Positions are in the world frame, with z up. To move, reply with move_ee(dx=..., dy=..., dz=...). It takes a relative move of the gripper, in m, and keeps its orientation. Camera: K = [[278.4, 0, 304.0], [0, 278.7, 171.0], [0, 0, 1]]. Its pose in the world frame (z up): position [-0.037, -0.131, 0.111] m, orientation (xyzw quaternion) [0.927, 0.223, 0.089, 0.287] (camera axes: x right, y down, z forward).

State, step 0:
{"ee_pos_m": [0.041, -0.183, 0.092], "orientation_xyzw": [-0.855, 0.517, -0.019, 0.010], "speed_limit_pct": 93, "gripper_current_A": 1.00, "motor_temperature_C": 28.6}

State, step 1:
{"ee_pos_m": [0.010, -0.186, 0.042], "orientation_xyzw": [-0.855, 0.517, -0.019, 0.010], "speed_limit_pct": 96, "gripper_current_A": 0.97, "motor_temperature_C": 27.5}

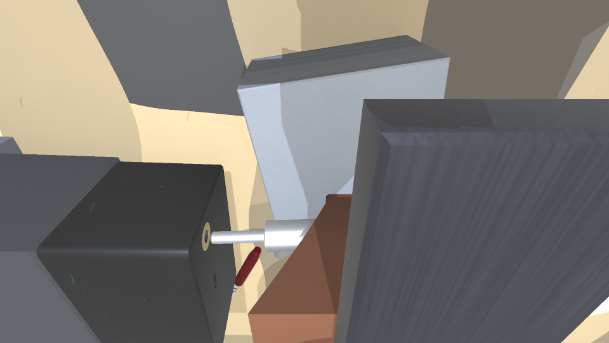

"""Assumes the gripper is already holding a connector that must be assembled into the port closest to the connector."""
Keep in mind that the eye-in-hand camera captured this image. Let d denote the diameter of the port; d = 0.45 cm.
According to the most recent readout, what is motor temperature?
27.5 C
